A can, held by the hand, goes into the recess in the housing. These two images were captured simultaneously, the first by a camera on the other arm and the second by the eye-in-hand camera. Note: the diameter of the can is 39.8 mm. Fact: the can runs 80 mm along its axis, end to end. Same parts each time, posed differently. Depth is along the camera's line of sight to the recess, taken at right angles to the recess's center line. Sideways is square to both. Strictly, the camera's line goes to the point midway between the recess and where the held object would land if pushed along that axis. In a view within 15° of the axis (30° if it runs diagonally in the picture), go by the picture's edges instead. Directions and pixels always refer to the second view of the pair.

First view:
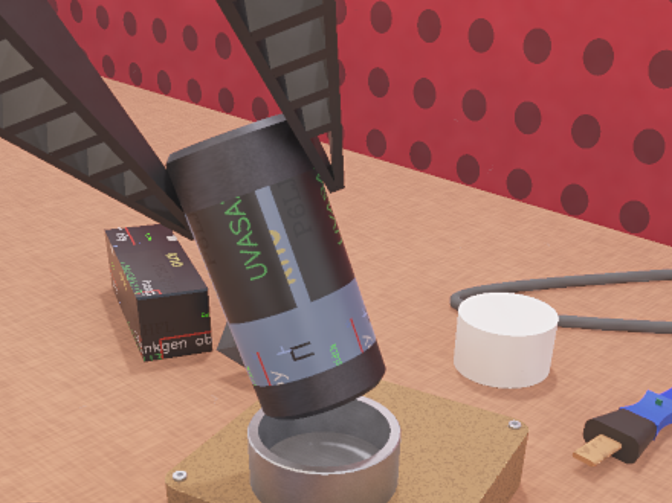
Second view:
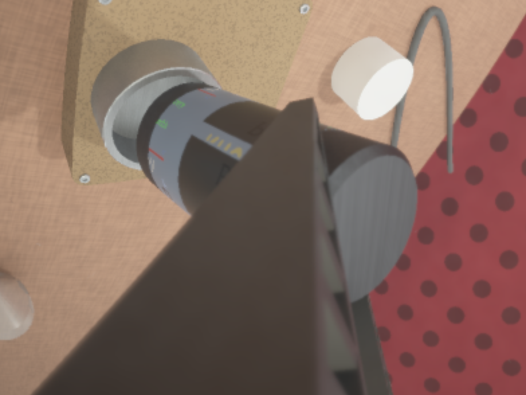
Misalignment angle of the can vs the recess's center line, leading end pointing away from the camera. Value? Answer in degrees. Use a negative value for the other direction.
20
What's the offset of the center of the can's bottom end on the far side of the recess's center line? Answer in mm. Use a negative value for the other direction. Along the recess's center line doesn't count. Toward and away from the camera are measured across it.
0.7
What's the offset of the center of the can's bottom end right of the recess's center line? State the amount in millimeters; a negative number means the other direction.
3.6
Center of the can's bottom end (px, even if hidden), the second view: [187, 138]
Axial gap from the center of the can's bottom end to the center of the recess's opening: 9.9 mm

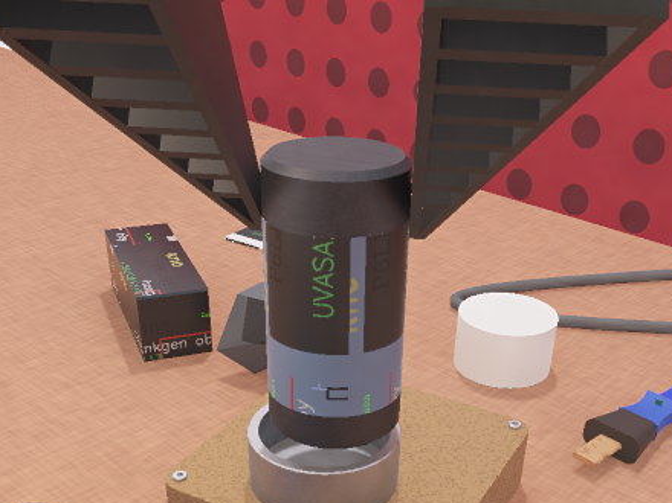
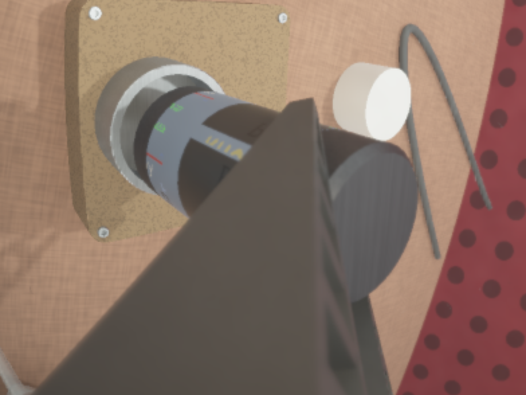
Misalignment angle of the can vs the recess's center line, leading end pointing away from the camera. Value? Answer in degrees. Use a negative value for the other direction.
-1
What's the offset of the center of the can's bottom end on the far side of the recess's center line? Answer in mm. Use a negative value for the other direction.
2.8
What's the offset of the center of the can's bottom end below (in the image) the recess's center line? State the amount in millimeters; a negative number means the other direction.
1.3
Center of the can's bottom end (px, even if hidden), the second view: [184, 142]
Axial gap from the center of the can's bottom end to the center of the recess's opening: 3.8 mm
